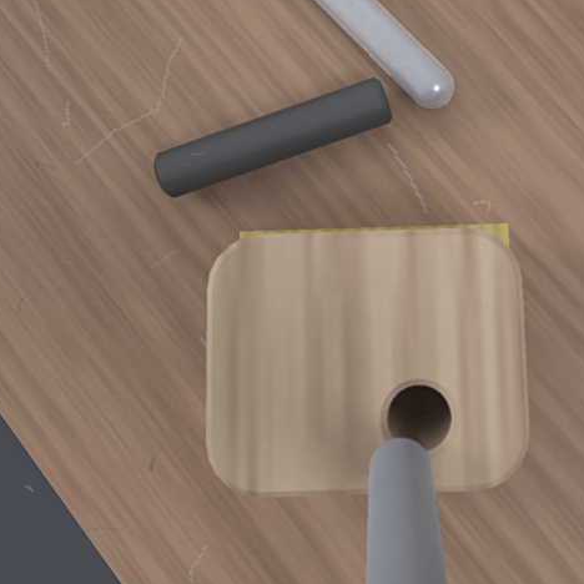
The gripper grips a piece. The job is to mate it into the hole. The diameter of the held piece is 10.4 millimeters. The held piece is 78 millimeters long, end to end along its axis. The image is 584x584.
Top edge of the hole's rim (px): (419, 385)
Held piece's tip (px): (400, 468)
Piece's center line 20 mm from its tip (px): (403, 531)
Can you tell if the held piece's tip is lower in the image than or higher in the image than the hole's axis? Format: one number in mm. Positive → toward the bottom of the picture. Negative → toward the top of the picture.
7.4
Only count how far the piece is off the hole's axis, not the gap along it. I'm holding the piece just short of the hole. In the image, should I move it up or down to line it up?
up
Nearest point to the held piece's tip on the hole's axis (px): (419, 422)
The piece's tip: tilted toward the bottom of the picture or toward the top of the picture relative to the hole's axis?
Up
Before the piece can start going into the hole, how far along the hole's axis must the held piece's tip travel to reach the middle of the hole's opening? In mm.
Can't tell exactly from nearly end-on: probably 0 to 7 mm. A look from the side would help.
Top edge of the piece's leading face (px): (400, 437)
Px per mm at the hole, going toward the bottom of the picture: 6.1
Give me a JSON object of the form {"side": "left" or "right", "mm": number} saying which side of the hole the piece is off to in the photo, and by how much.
{"side": "left", "mm": 3.2}
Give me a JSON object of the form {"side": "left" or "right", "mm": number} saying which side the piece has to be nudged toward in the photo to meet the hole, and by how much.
{"side": "right", "mm": 3.2}
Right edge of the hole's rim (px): (451, 419)
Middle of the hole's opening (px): (419, 419)
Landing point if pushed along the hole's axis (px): (400, 464)
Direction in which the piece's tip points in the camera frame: [-0.05, -0.04, 1.00]
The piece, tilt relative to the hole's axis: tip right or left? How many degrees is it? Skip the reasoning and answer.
Left, 3 degrees
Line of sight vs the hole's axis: 11 degrees
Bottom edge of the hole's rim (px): (419, 453)
